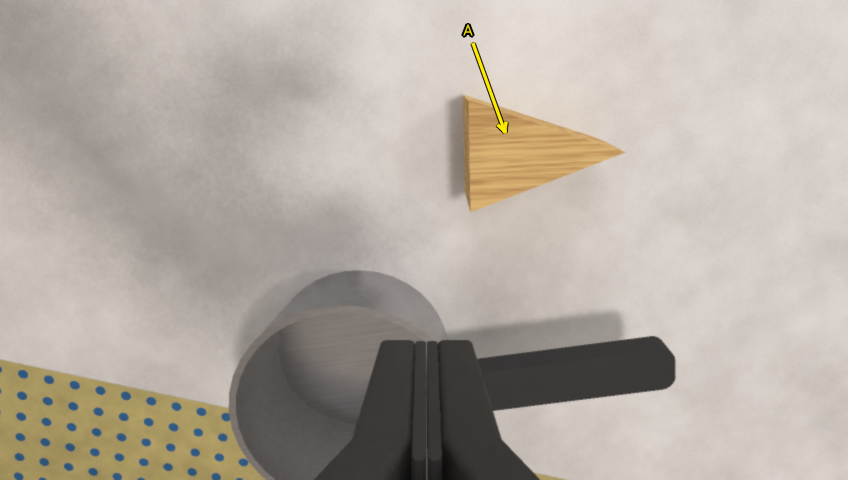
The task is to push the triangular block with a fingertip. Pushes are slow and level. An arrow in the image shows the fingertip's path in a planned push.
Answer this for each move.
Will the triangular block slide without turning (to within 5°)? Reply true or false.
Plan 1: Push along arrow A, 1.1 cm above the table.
false
